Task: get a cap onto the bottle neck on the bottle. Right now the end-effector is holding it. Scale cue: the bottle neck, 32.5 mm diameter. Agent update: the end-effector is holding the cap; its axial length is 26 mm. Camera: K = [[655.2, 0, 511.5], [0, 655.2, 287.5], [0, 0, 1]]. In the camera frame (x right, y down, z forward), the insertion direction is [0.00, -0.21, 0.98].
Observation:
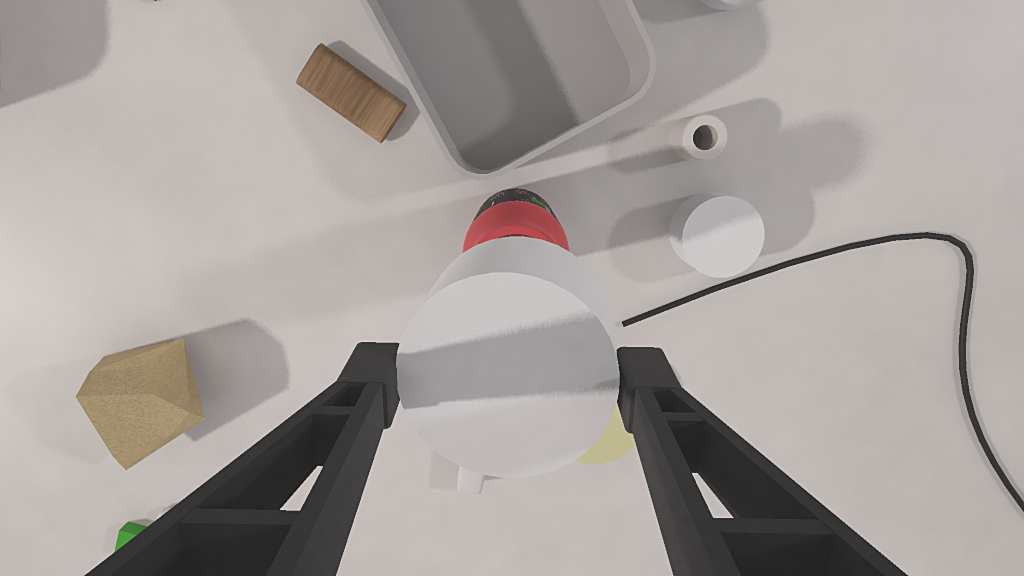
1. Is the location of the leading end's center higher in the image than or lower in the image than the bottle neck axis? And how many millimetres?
higher, 4.8 mm

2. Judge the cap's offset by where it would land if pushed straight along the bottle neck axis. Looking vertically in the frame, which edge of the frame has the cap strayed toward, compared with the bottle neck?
The top edge

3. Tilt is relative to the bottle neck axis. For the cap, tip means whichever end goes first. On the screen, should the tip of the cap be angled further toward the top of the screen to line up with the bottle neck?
No

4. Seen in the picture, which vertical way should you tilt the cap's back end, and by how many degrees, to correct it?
Up, 5.2°

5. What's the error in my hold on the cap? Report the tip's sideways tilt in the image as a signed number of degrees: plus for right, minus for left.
5.2°
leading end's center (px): [518, 326]
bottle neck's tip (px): [516, 274]
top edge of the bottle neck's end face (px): [516, 226]
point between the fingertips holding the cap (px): [509, 367]
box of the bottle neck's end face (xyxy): [468, 226, 564, 320]
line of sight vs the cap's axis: 21.4°

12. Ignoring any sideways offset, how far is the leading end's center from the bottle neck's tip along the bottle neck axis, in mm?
Unclear from nearly end-on: roughly 61 to 83 mm. A look from the side would help.
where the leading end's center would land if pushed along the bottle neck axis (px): [516, 260]
